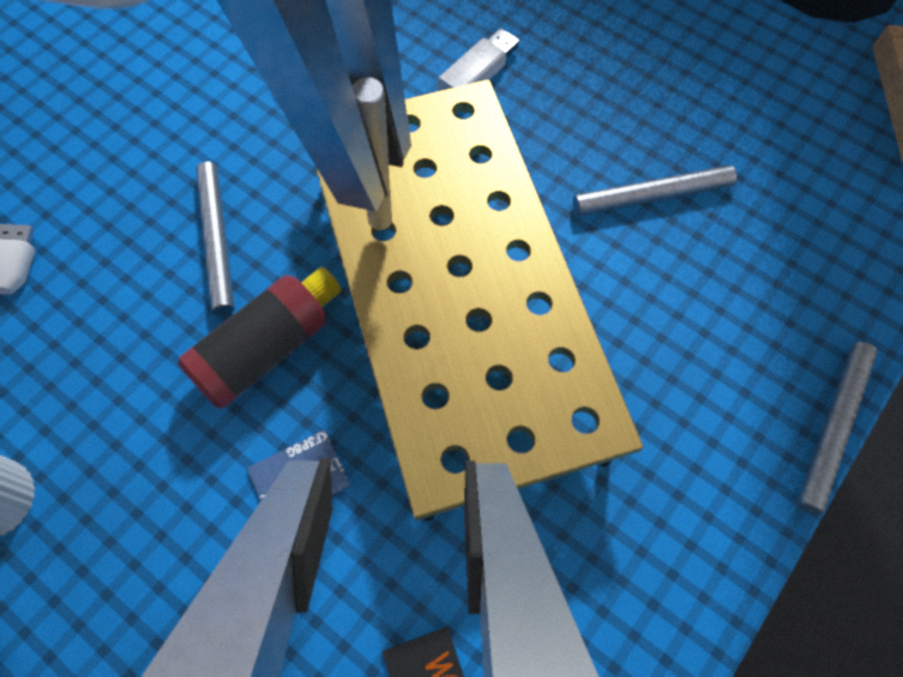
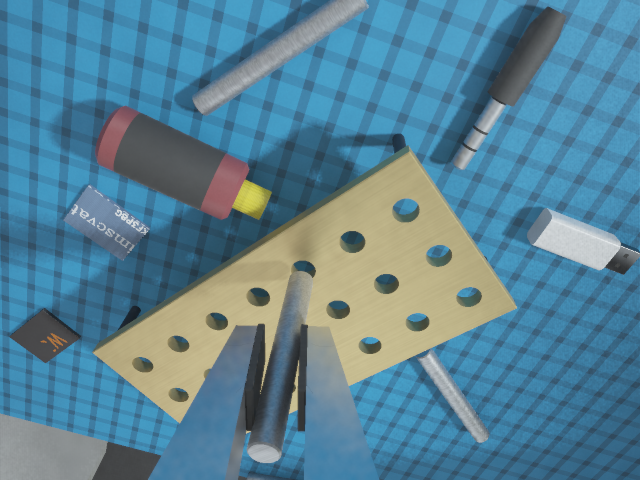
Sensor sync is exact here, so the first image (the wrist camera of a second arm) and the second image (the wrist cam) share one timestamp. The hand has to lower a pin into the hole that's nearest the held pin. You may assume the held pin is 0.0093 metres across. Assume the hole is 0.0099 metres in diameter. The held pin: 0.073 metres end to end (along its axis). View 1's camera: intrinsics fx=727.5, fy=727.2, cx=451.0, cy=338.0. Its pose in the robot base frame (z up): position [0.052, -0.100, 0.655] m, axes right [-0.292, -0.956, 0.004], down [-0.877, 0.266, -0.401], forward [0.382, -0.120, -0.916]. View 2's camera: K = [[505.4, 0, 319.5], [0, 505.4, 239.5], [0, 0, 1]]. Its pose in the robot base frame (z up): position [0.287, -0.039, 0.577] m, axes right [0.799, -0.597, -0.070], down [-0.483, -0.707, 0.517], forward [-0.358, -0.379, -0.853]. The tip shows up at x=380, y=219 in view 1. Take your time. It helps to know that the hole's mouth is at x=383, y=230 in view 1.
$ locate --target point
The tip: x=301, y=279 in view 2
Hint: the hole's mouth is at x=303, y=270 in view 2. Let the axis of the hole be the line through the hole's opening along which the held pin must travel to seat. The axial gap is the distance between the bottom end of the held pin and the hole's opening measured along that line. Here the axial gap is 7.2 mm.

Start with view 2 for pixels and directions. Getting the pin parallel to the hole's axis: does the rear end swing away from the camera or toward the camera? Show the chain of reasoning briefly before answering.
Tip at x=301, y=279
50 mm back along its center line: x=278, y=383
If it were straight, that would be at x=284, y=377
The difference has a component of 7.0 px away from the camera
At about 2.35 px/mm, that's 7.0 / 2.35 = 3.0 mm
Its rear end leans asin(3.0 / 50) = 3° that way, so its tip points toward the camera
Final answer: Toward
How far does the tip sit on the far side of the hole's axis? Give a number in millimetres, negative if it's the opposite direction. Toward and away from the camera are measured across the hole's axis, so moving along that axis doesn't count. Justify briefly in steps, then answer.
View 2: tip at x=301, y=279, hole at x=303, y=270
View 1: tip at x=380, y=219, hole at x=383, y=230
Let g be the gap along the axis, d the offset away from view 2's camera, and s the offset to the right in view 2
s ≈ -0.2 mm
In view 2 it looks 3.5 mm out along the axis: 0.58 g + 0.82 d = 3.5
In view 1 it looks 4.1 mm out along the axis: 0.54 g - 0.52 d + 0.66 s = 4.1
Solving: g = 7.1 mm, d = -0.8 mm
Final answer: -0.8
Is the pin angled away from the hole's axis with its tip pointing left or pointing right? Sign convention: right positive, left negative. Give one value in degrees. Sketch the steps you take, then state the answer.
Tip at x=301, y=279
50 mm back along its center line: x=278, y=383
If it were straight, that would be at x=284, y=377
The difference has a component of 4.5 px left
At about 3.34 px/mm, that's 4.5 / 3.34 = 1.3 mm
Its rear end leans asin(1.3 / 50) = 1° that way, so its tip points right
Final answer: 1
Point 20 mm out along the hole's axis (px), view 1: x=379, y=200
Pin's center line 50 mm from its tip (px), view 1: x=372, y=139
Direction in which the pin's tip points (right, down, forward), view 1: [-0.04, 0.35, 0.94]
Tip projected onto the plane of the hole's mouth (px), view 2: x=303, y=269
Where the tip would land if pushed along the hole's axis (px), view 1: x=381, y=229
